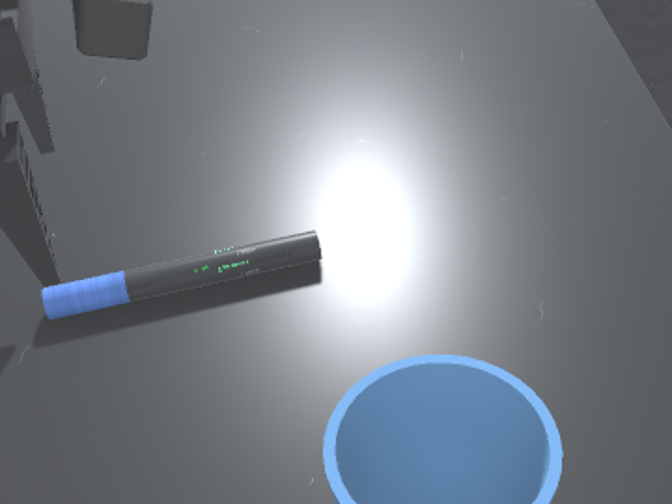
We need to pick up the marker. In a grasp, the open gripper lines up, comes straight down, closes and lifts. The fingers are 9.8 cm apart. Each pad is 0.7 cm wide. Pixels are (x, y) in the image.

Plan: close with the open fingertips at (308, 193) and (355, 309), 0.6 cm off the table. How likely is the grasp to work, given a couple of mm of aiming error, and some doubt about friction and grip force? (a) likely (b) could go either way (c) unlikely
c
